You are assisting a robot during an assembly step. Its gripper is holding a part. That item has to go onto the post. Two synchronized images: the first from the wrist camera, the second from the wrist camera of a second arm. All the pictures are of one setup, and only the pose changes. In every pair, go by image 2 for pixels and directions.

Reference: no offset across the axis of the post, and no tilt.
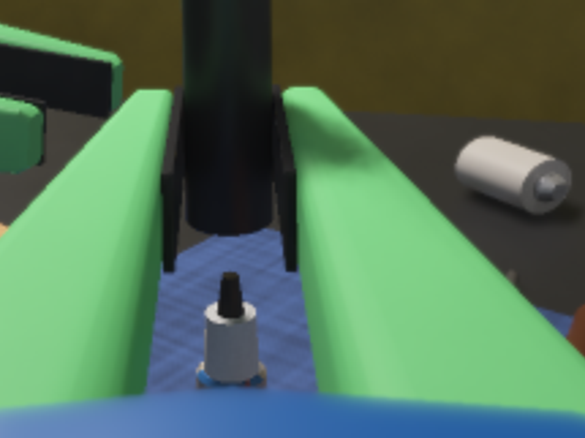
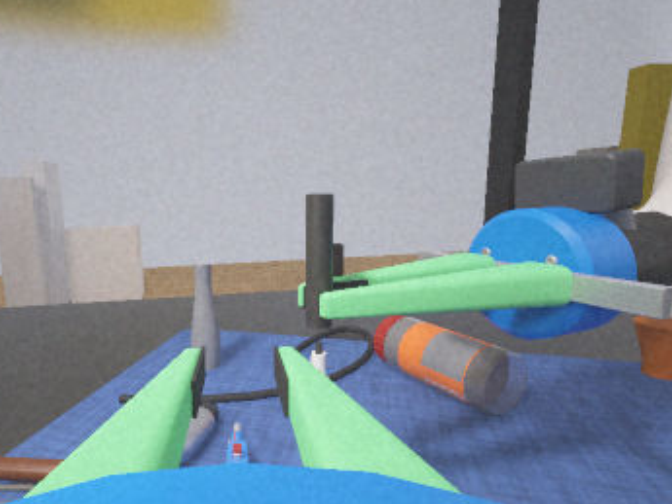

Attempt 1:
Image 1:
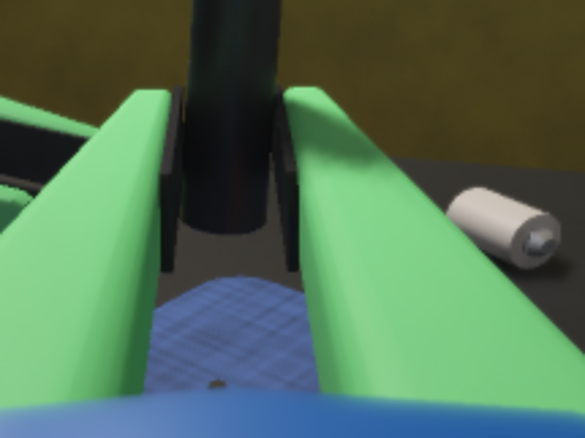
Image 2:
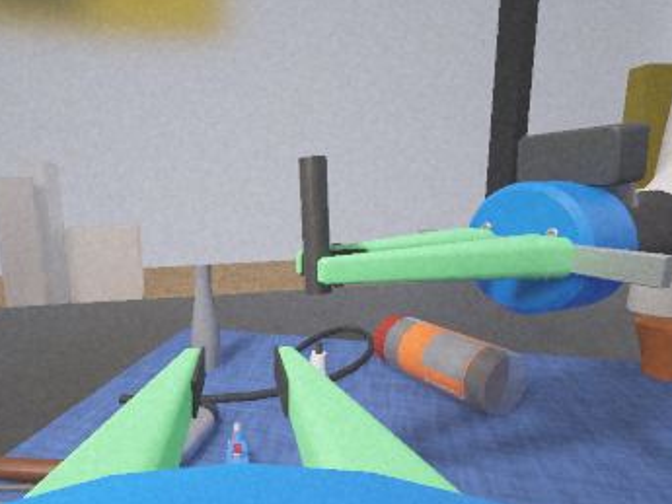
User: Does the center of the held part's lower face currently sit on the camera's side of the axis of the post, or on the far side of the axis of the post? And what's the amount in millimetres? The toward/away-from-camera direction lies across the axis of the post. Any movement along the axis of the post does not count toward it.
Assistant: far side, 0.2 mm
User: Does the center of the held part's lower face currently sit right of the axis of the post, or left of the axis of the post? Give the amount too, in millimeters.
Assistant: left, 0.2 mm
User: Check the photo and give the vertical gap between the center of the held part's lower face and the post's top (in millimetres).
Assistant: 21.5 mm

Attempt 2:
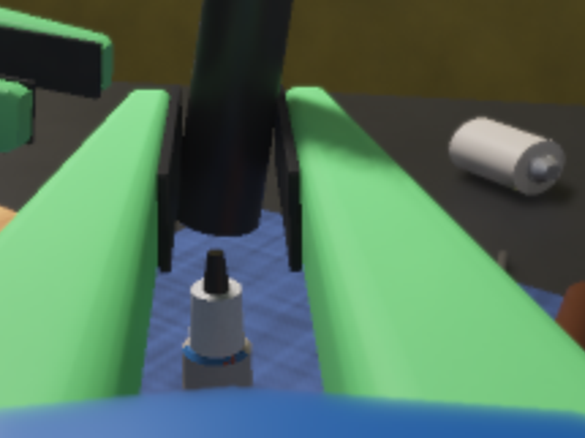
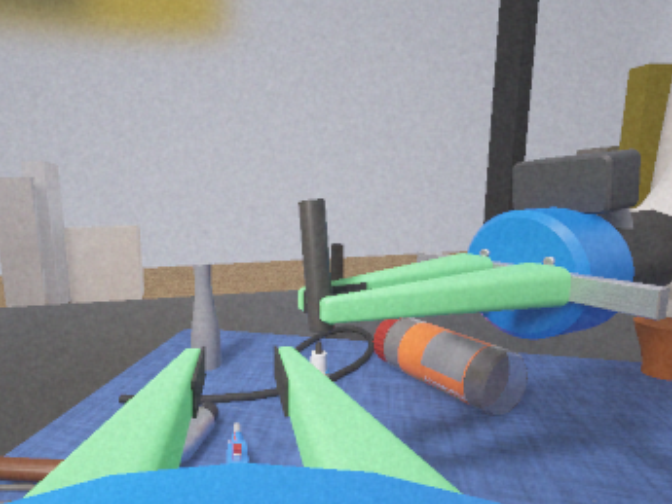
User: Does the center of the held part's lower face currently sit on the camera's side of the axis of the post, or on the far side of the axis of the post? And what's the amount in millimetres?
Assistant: far side, 0.8 mm
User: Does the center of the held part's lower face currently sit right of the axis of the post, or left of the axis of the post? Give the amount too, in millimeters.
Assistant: right, 1.1 mm
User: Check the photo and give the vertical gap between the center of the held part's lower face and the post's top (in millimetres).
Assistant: 5.0 mm

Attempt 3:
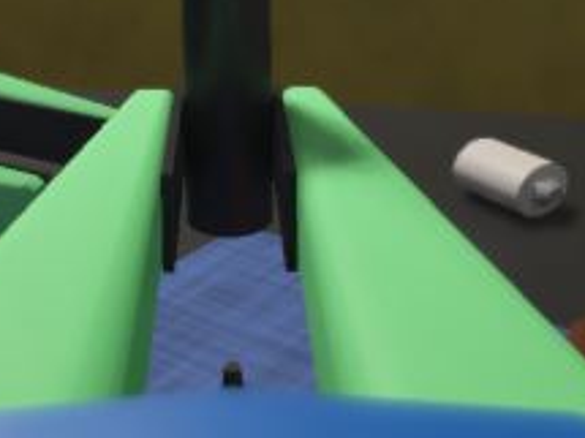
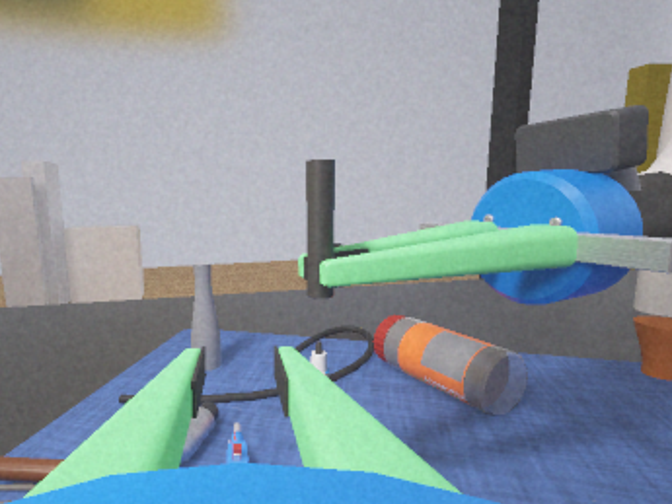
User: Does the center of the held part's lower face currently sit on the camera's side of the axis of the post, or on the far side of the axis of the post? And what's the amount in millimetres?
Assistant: far side, 0.1 mm
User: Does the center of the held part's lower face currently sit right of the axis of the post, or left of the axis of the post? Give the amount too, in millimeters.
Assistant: right, 0.3 mm
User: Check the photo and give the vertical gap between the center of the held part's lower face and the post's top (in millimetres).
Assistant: 20.1 mm
